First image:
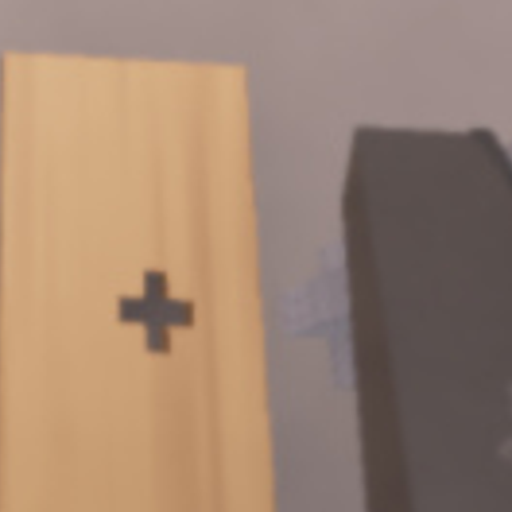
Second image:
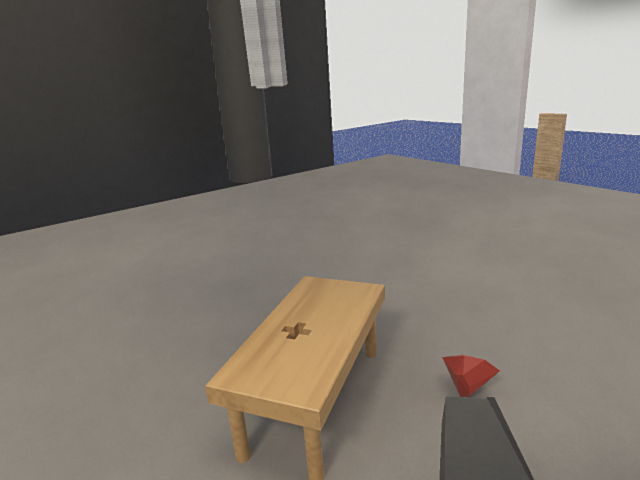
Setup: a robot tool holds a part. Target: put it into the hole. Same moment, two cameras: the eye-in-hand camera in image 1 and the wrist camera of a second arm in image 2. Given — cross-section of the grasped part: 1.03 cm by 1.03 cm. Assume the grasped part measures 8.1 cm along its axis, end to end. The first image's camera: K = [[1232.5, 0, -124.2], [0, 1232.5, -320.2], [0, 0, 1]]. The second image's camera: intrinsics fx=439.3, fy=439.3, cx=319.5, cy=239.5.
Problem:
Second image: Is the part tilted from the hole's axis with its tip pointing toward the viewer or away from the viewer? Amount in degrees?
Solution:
away, 6 degrees
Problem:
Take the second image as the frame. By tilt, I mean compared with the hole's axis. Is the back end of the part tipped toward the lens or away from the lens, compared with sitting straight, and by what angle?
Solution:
Toward the lens, 6°
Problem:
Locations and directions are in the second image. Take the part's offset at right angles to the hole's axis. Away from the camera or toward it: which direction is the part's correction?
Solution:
Away from the camera.
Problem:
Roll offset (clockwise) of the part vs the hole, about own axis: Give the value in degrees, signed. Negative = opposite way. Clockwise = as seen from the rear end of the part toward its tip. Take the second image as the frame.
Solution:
0
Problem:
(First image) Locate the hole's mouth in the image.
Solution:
(156, 311)
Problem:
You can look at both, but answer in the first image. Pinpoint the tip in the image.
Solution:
(343, 319)
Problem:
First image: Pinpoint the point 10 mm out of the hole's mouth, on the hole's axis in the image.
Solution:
(169, 313)
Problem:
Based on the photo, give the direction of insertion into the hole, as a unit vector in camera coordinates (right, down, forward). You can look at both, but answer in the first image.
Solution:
[0.02, 0.44, 0.90]
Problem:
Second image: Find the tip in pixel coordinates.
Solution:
(269, 85)
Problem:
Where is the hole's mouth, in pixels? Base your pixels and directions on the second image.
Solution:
(296, 330)
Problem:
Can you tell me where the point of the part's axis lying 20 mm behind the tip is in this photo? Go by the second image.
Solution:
(260, 8)
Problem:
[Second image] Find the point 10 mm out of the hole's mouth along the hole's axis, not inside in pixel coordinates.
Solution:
(294, 306)
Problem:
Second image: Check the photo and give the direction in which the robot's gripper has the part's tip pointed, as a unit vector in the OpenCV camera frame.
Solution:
[0.06, 0.88, 0.46]
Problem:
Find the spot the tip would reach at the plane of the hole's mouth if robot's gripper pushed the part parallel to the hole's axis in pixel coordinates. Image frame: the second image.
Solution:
(294, 332)
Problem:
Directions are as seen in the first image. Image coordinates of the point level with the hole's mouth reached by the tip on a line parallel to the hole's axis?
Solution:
(156, 301)
